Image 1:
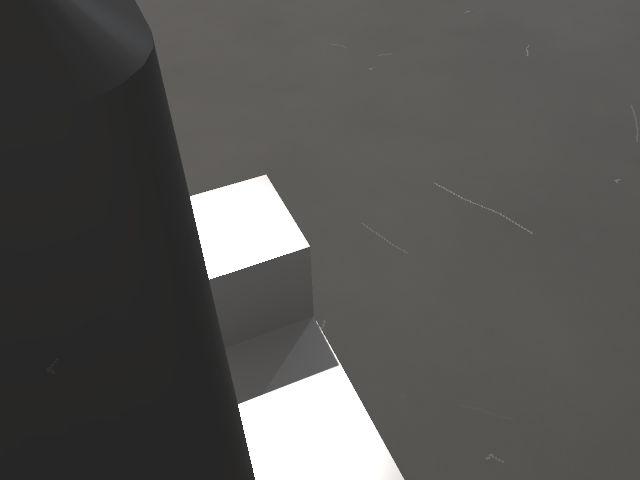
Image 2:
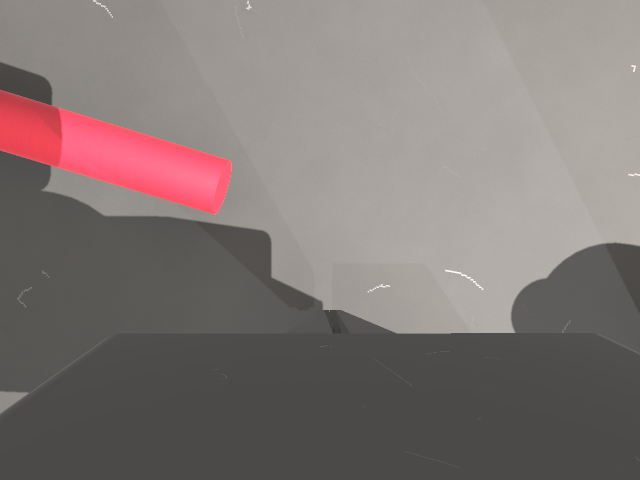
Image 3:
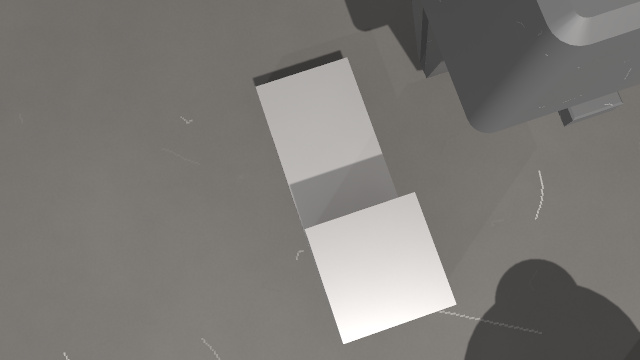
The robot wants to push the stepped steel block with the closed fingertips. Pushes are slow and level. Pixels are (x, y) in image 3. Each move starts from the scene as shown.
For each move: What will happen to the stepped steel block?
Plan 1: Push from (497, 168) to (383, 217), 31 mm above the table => It slides along with almost no turn.
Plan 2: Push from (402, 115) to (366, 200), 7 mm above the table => It slides, and turns counterclockwise by about 20° (seen from above).
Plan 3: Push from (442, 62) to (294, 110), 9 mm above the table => It slides, and turns counterclockwise by about 30° (seen from above).
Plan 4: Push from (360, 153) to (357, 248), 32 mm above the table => It slides along with almost no turn.
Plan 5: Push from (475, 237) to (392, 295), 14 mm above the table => It slides, and turns clockwise by about 25° (seen from above).
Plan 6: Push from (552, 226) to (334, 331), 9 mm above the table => It slides, and turns clockwise by about 50° (seen from above).
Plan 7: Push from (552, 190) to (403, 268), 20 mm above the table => It slides, and turns clockwise by about 15° (seen from above).
